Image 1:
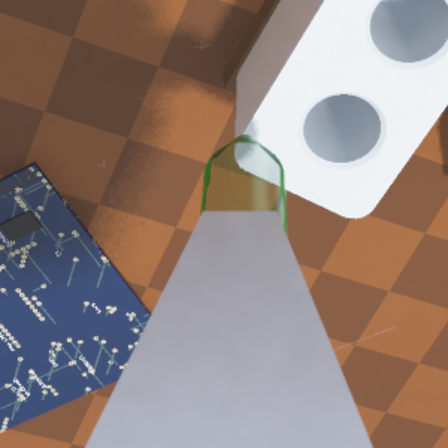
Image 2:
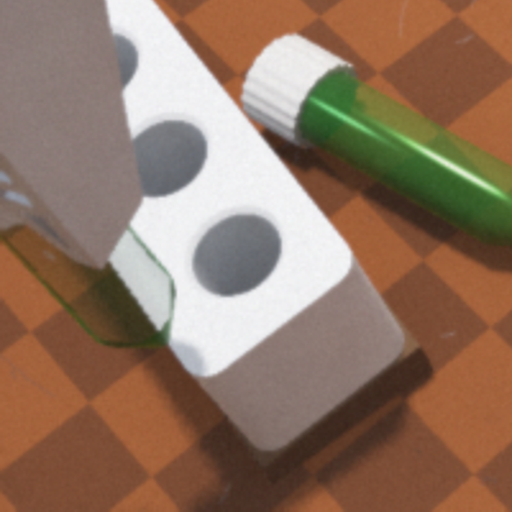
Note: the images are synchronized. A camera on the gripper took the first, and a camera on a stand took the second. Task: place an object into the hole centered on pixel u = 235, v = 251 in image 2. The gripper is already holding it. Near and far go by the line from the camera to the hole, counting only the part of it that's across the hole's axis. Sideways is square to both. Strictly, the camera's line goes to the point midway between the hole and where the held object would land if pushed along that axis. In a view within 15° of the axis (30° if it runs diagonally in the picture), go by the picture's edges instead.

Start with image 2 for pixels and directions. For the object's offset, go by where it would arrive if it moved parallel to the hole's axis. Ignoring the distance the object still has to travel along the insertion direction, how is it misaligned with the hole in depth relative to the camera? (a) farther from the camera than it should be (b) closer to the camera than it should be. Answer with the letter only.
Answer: b
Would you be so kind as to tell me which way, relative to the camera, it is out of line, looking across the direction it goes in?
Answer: Toward the camera
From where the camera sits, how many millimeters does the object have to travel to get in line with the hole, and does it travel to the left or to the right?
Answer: 17.2 mm, to the right
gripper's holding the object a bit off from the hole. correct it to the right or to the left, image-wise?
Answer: to the right
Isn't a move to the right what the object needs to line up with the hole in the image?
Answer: Yes
